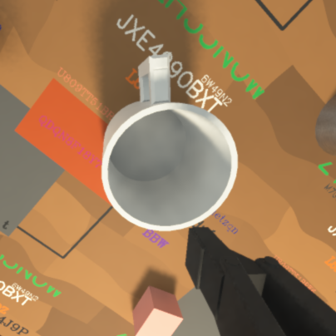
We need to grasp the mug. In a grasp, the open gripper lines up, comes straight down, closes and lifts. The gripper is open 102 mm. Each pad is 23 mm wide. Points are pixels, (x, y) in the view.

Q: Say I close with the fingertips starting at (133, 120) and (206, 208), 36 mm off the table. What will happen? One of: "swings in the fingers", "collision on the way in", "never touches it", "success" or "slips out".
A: collision on the way in
